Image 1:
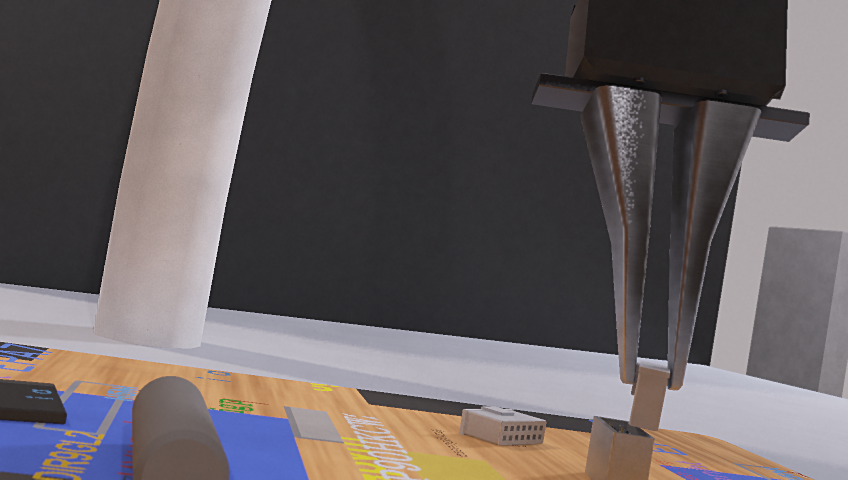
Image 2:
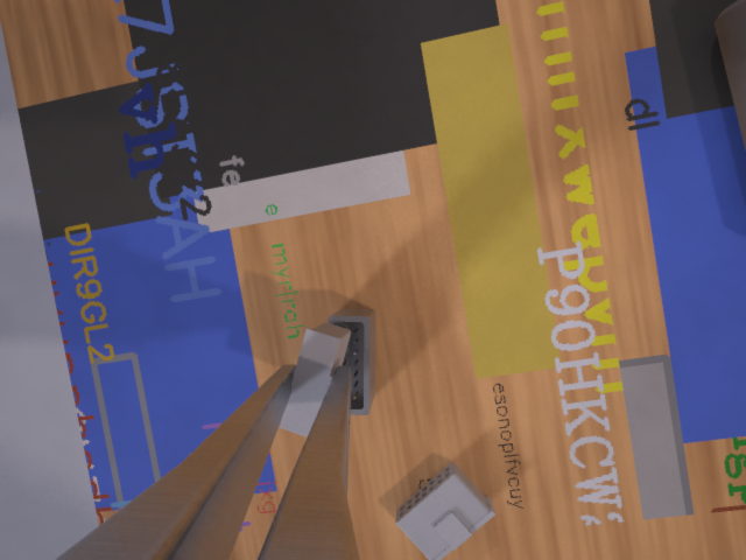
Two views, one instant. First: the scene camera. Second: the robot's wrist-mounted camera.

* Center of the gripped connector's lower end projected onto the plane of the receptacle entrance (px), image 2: (327, 366)
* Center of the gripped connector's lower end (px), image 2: (326, 367)
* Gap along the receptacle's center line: 2.6 mm
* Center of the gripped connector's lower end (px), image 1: (643, 423)

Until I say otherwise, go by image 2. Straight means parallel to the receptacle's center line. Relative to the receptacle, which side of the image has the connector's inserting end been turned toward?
Right

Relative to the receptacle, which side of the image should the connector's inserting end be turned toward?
Left
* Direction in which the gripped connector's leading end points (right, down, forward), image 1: [-0.20, 0.98, -0.01]
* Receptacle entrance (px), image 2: (348, 365)

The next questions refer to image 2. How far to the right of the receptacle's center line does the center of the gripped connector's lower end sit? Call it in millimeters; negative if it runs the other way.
-7.9
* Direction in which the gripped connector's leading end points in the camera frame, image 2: [0.14, -0.04, 0.99]
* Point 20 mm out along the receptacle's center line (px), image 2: (338, 380)
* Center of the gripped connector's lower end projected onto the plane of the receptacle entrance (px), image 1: (642, 429)
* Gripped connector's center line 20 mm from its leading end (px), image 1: (653, 372)

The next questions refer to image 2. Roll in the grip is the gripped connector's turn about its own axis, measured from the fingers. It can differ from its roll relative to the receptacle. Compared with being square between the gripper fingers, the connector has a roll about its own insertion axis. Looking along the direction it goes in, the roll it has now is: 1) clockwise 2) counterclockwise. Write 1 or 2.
1

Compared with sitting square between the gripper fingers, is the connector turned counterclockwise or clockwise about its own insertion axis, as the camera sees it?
Clockwise
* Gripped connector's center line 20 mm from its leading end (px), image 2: (311, 382)

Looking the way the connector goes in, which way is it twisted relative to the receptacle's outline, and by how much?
Clockwise, 15°

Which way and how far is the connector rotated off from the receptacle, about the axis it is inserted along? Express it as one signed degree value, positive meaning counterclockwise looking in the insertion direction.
-15°
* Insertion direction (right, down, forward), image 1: [-0.16, 0.99, -0.02]
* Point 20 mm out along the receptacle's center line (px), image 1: (630, 375)
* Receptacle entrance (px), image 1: (622, 426)

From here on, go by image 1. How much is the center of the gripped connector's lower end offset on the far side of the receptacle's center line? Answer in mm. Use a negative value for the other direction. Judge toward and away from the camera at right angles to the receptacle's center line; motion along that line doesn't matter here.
2.4

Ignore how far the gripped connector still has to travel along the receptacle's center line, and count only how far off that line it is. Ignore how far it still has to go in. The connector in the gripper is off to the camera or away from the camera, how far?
Away from the camera, 2.4 mm.

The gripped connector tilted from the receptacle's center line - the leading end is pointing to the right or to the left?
Left

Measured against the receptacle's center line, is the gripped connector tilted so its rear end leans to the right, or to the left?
Right
